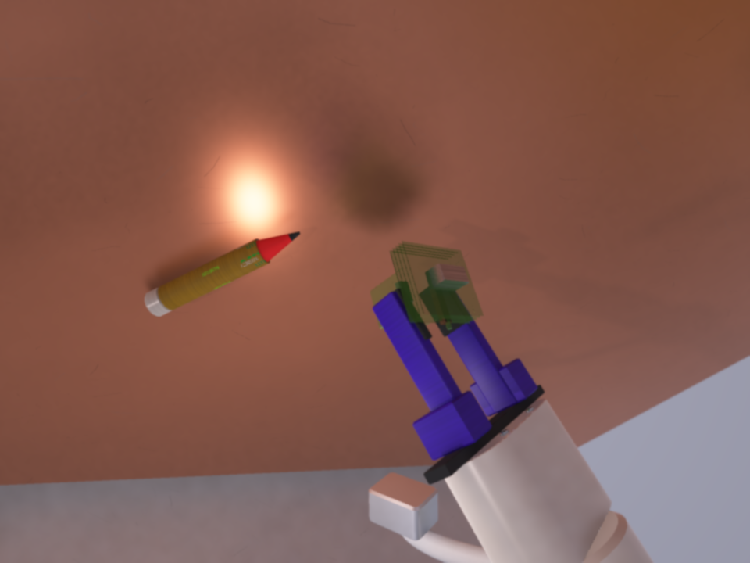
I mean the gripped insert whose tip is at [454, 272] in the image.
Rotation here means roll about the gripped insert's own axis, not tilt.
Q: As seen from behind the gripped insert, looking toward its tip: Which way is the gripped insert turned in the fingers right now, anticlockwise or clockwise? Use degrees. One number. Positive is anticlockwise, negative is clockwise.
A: 15

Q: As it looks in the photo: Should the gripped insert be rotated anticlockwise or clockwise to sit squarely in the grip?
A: Anticlockwise
